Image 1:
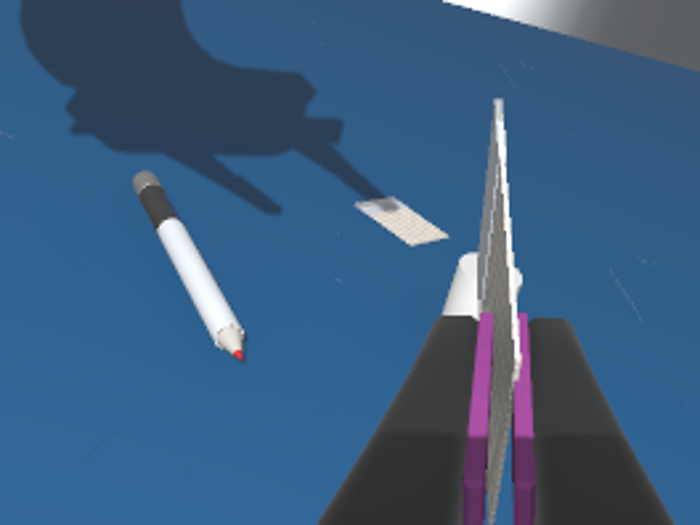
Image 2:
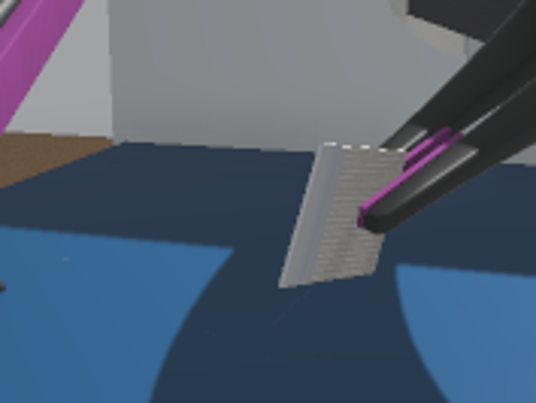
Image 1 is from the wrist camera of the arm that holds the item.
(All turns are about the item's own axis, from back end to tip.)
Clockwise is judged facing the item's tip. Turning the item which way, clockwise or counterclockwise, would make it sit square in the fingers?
clockwise
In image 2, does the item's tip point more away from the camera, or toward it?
toward
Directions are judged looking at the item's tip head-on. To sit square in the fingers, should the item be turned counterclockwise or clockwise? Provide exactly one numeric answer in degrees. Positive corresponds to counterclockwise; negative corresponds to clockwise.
-5
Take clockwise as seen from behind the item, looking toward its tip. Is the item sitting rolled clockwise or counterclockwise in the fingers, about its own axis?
clockwise
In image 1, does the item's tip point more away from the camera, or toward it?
away
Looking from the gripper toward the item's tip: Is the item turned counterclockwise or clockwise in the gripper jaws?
clockwise
